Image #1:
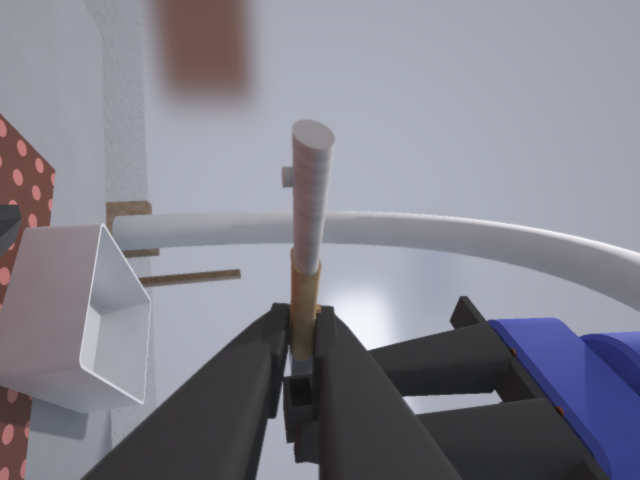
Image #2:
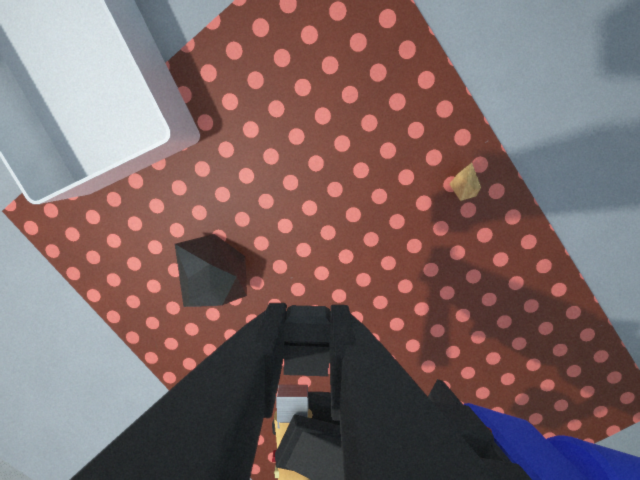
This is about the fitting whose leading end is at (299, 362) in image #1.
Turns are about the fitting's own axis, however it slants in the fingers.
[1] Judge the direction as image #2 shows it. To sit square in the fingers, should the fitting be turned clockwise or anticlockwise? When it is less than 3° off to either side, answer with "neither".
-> anticlockwise

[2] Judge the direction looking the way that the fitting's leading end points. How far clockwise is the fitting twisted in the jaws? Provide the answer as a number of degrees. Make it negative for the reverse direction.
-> -11.3

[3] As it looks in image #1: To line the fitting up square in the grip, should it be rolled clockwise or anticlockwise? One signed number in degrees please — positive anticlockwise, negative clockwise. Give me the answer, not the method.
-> -11.3

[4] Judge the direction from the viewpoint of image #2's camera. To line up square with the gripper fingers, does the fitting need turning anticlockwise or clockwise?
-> anticlockwise
